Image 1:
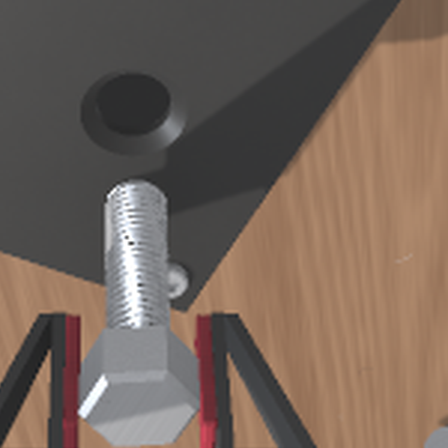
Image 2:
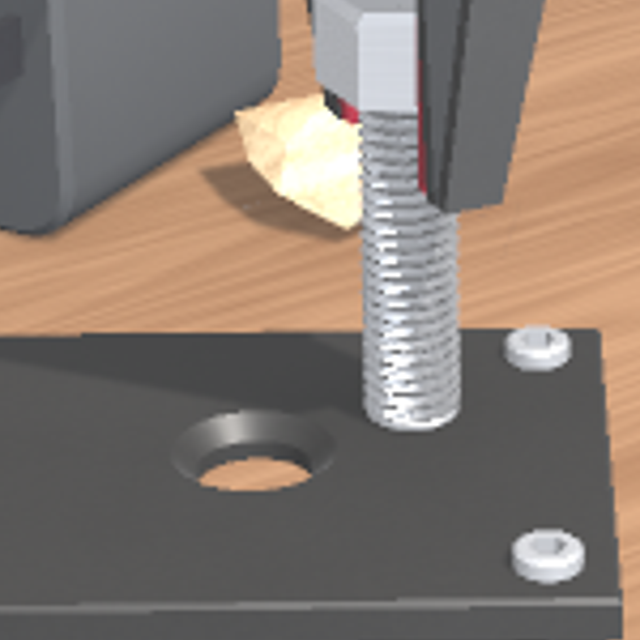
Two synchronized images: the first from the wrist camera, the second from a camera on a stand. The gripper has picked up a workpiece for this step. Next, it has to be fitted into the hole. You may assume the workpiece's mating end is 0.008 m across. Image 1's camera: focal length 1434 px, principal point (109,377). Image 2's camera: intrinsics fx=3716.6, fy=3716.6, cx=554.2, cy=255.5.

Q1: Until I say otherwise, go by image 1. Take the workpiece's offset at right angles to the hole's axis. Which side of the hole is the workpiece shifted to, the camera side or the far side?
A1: The far side, 14.2 mm.
